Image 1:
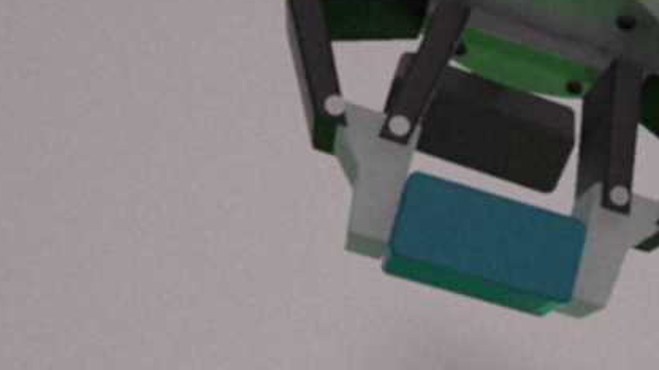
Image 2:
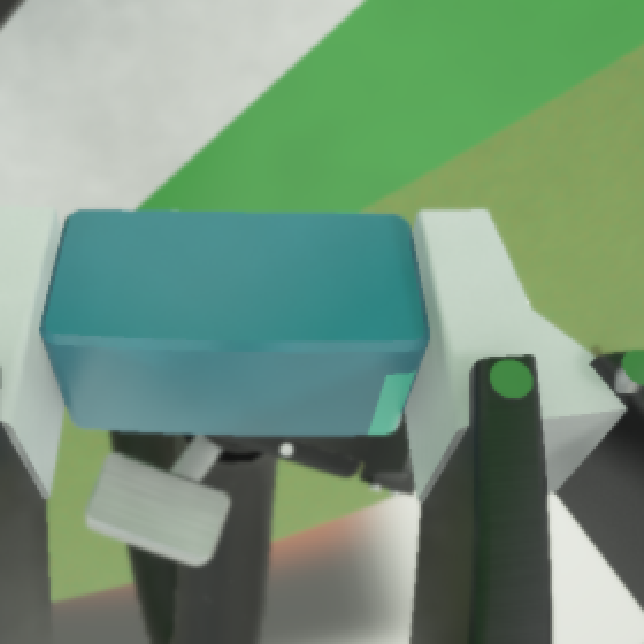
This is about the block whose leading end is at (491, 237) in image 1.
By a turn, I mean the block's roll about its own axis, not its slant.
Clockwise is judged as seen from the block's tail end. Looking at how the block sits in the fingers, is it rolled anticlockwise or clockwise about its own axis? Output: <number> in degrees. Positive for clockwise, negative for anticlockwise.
0.8
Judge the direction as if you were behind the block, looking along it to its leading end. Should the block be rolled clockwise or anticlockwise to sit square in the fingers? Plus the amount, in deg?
Anticlockwise, 0.8°
